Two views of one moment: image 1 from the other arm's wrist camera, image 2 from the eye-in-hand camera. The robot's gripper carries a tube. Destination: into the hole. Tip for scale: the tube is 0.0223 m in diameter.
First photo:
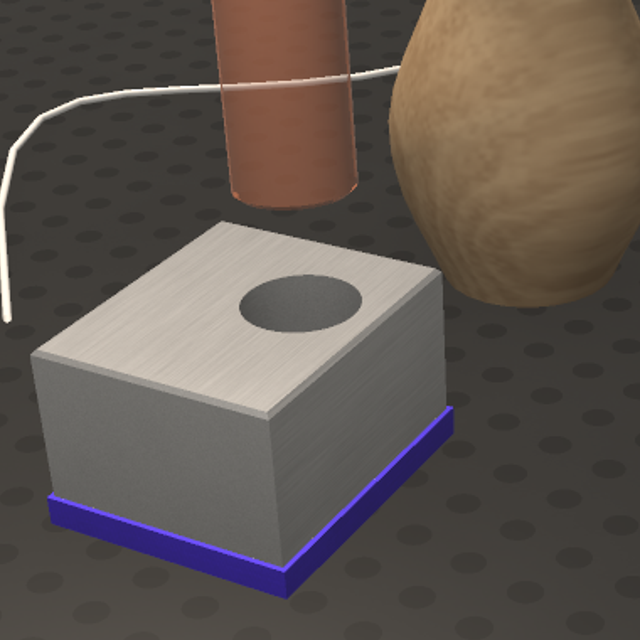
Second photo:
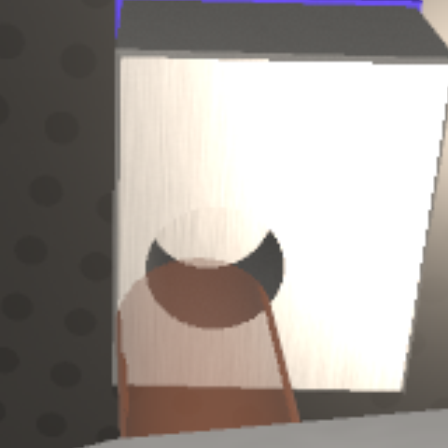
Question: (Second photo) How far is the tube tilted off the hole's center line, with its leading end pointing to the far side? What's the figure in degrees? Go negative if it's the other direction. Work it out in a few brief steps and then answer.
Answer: If it were straight, the tube would be seen about 31° from end-on
It's seen about 35° from end-on
Its tail end leans 35 - 31 = 4° to the far side, so its leading end points to the near side
So: -4
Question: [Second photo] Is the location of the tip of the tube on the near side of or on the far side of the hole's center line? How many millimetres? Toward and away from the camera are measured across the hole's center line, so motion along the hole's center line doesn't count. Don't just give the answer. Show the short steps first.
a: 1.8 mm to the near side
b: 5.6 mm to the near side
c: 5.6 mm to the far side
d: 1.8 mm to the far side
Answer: The second photo: leading end at [194, 321], hole at [214, 269]
The first photo: leading end at [295, 190], hole at [300, 303]
Let g be the gap along the axis, d the offset away from the second photo's camera, and s the offset to the right in the second photo
s ≈ -3.7 mm
In the second photo it looks 7.0 mm out along the axis: 0.47 g + 0.88 d + 0.02 s = 7.0
In the first photo it looks 19.6 mm out along the axis: 0.89 g + 0.41 d + 0.22 s = 19.6
Solving: g = 25.5 mm, d = -5.6 mm
So: b
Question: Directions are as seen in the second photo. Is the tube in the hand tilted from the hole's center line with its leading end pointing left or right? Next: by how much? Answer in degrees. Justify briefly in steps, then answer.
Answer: Leading end at [194, 321]
20 mm back along its center line: [207, 411]
If it were straight, that would be at [197, 401]
The difference has a component of 8.5 px right
At about 7.91 px/mm, that's 8.5 / 7.91 = 1.1 mm
Its tail end leans asin(1.1 / 20) = 3° that way, so its leading end points left
So: 3° left
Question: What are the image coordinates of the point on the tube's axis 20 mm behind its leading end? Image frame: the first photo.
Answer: [285, 79]
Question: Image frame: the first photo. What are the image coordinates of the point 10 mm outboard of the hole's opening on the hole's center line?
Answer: [296, 254]
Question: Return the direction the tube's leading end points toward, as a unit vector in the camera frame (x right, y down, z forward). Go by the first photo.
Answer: [0.05, 0.89, 0.45]
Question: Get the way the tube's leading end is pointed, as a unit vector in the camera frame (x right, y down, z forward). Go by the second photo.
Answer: [-0.05, -0.54, 0.84]
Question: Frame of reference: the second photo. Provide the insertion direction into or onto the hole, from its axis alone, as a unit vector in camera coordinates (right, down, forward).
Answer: [0.01, -0.47, 0.88]
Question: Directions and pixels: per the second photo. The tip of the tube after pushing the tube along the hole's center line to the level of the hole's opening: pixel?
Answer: [190, 240]
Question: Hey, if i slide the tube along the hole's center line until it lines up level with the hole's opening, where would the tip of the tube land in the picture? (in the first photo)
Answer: [305, 319]
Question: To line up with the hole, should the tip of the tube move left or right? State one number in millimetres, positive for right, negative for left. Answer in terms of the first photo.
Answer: -0.6
